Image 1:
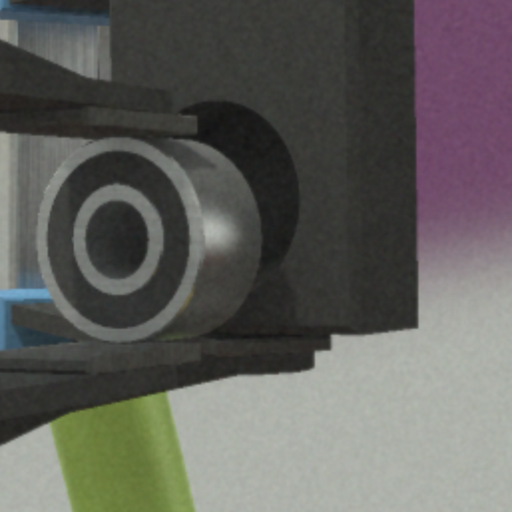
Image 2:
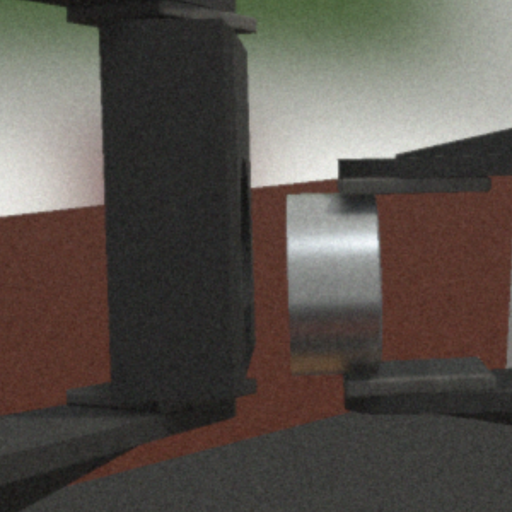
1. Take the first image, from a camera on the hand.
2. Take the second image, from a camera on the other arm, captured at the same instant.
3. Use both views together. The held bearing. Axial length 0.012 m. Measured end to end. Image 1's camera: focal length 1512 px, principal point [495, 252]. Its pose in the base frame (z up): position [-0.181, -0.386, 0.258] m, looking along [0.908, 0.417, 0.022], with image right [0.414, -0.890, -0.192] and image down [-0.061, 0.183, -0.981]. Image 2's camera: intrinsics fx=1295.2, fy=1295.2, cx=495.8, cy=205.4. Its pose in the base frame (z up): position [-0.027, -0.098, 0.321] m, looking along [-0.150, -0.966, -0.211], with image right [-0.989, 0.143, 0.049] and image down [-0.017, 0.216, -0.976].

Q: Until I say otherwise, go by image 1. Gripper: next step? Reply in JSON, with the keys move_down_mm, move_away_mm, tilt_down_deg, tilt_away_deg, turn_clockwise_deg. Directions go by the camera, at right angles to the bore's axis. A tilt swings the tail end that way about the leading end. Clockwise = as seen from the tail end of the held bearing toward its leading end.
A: {"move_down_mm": -4.9, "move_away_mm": -1.3, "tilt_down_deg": 0, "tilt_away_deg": 0, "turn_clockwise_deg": 0}
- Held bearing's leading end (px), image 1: [178, 238]
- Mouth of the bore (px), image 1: [214, 200]
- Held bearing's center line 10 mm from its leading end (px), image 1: [127, 239]
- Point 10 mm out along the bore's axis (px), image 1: [166, 199]
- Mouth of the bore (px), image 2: [246, 250]
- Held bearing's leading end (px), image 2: [289, 284]
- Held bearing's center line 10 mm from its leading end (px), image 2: [363, 282]
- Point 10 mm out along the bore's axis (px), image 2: [319, 248]
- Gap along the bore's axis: 5.8 mm
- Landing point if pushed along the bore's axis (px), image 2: [246, 286]
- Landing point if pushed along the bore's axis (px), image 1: [206, 238]

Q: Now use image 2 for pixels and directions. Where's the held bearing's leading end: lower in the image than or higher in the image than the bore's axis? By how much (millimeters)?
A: Lower, 5.0 mm

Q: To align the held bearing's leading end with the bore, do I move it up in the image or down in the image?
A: Up

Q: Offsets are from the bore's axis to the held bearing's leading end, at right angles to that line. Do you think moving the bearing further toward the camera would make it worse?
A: Yes

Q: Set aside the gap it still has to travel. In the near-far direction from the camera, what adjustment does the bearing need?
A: Move it farther from the camera.
